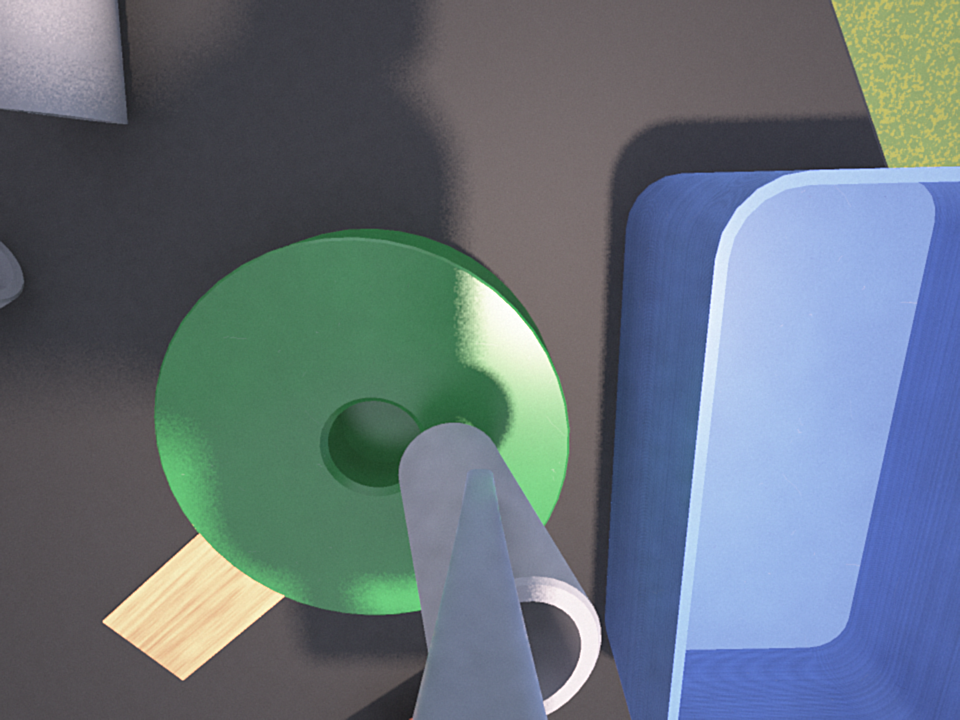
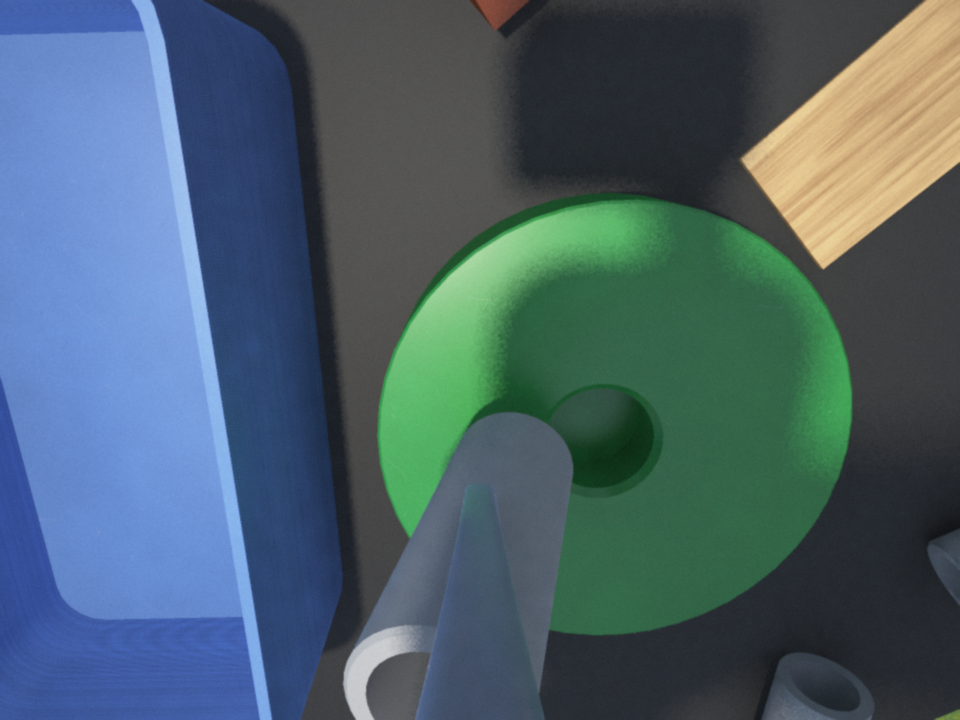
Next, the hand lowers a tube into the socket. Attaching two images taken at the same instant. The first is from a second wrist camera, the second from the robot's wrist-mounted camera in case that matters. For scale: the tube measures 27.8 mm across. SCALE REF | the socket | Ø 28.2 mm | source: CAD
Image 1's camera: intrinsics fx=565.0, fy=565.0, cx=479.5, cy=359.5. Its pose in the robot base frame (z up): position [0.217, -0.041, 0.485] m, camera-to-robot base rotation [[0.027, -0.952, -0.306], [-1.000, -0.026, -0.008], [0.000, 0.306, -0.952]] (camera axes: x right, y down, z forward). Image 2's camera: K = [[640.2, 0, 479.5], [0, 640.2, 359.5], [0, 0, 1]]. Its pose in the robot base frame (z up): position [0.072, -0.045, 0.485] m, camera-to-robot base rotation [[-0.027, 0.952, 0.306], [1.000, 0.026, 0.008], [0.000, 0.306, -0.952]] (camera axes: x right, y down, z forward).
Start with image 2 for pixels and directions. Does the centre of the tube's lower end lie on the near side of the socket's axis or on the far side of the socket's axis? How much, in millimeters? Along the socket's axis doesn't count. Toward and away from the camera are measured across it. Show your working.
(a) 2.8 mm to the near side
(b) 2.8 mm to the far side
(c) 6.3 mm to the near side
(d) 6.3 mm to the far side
Image 2: tip at (513, 465), socket at (600, 442)
Image 1: tip at (450, 471), socket at (374, 448)
Let g be the gap along the axis, d the offset away from image 2's camera, and s the offset to the right in image 2
s ≈ -21.9 mm
In image 2 it looks -2.3 mm out along the axis: 0.46 g + 0.88 d + 0.13 s = -2.3
In image 1 it looks -1.1 mm out along the axis: 0.48 g - 0.69 d + 0.54 s = -1.1
Solving: g = 13.3 mm, d = -6.3 mm
Answer: c
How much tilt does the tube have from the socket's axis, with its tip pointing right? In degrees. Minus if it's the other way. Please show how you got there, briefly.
Tip at (513, 465)
10 mm back along its center line: (506, 488)
If it were straight, that would be at (516, 486)
The difference has a component of 9.9 px left
At about 4.51 px/mm, that's 9.9 / 4.51 = 2.2 mm
Its back end leans asin(2.2 / 10) = 13° that way, so its tip points right
Answer: +13
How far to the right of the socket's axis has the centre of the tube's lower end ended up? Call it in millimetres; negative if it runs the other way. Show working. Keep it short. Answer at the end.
Tip at (513, 465), socket at (600, 442)
Gap along the axis ≈ 13.2 mm
Pushed straight in, it lands at (511, 441)
Its miss has a component of 86.2 px left
Scale that way ≈ 3.93 px/mm
Offset = 86.2 / 3.93 = 21.9 mm
Answer: -21.9
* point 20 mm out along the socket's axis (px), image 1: (360, 483)
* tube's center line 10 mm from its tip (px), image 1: (456, 488)
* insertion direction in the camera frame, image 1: [0.00, -0.31, 0.95]
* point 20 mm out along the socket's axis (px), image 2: (616, 480)
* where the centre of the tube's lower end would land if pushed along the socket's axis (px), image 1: (452, 449)
